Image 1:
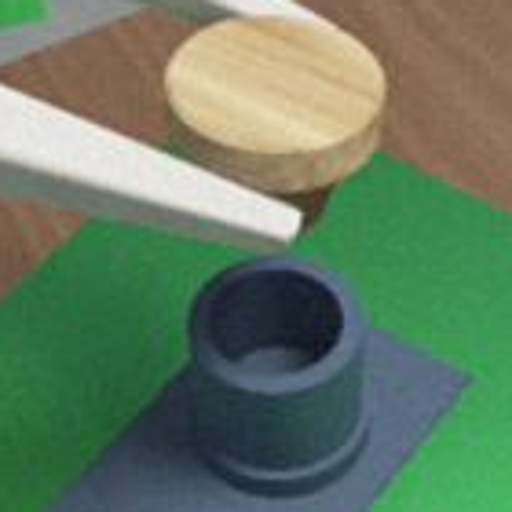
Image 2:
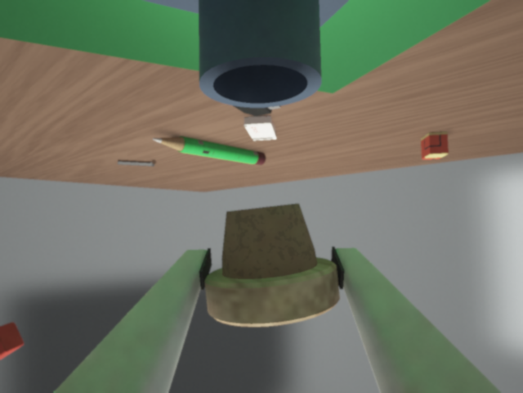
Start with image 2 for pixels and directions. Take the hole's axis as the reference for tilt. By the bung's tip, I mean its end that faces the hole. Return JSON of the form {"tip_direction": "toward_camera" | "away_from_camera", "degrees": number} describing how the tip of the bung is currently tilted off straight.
{"tip_direction": "toward_camera", "degrees": 3}
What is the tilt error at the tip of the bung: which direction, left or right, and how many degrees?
Left, 5°
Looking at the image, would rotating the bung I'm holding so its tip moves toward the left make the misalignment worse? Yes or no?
Yes
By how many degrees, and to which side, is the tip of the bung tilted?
5° to the left
